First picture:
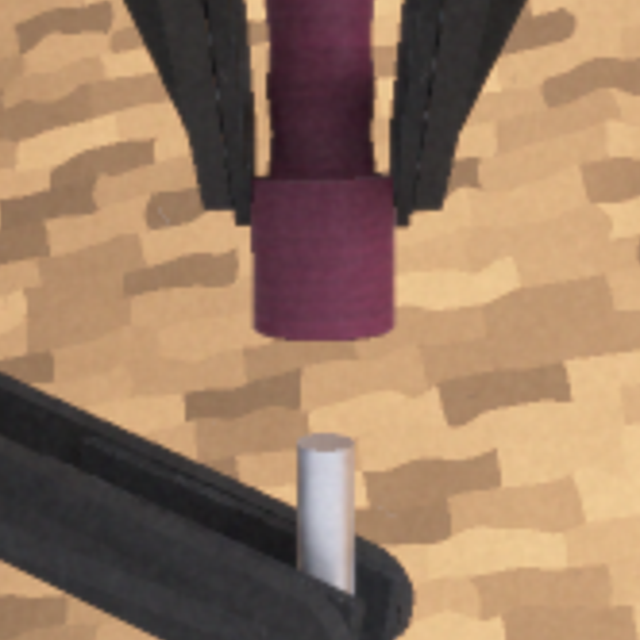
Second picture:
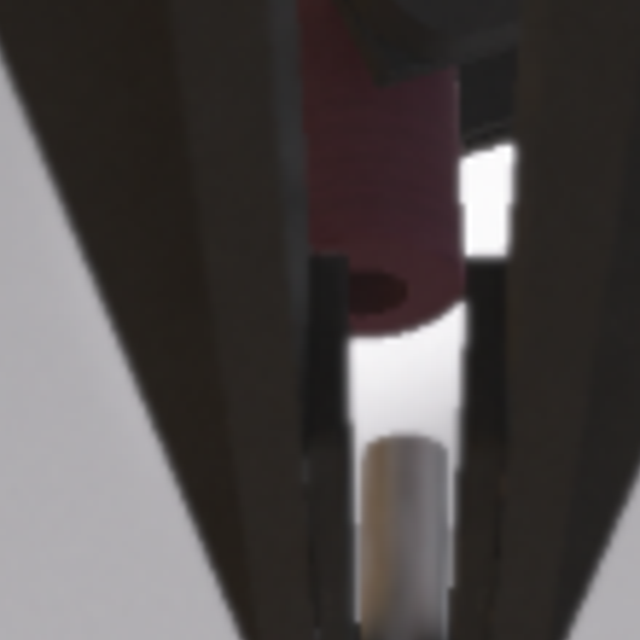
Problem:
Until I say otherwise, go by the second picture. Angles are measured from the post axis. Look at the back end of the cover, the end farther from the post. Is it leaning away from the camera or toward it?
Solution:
Toward it

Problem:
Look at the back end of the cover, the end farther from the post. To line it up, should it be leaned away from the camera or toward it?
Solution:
Away

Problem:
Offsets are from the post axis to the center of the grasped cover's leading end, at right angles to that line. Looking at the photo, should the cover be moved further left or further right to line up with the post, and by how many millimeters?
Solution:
Further right, 2.9 mm

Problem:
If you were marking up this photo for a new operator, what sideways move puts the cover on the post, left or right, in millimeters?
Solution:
Right, 2.9 mm

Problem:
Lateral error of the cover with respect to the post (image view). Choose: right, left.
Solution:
Left

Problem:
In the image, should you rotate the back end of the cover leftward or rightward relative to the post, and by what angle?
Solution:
Rightward, 2.7°

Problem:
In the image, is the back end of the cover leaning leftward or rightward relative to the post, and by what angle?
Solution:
Leftward, 2.7°

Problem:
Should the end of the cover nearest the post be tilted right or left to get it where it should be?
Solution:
left

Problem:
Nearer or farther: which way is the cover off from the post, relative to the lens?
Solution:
Nearer
